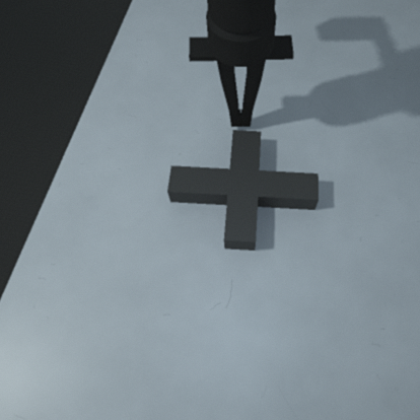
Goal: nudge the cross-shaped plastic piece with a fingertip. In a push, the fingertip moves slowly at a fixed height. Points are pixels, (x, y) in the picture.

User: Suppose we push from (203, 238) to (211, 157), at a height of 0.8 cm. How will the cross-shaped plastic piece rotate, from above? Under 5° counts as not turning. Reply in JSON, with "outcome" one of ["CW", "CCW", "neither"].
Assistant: {"outcome": "CW"}
